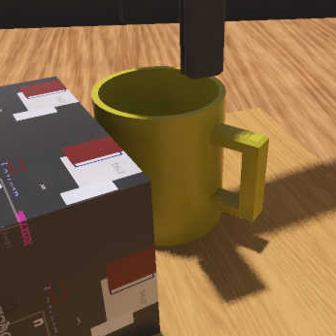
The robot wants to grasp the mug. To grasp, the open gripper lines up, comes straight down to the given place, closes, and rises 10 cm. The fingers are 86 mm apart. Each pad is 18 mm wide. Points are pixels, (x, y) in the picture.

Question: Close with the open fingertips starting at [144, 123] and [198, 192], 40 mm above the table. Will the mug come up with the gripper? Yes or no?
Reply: Yes
